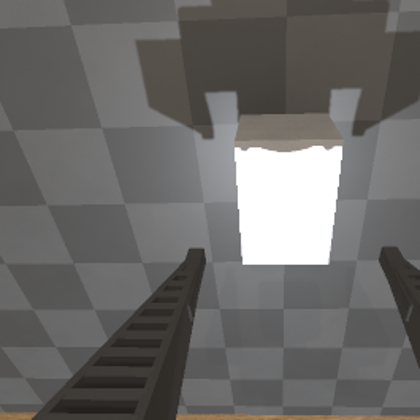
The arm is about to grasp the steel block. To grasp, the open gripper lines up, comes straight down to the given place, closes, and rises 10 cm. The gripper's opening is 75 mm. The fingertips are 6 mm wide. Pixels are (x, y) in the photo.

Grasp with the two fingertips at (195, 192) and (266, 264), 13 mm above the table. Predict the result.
It slips out as the fingers close.
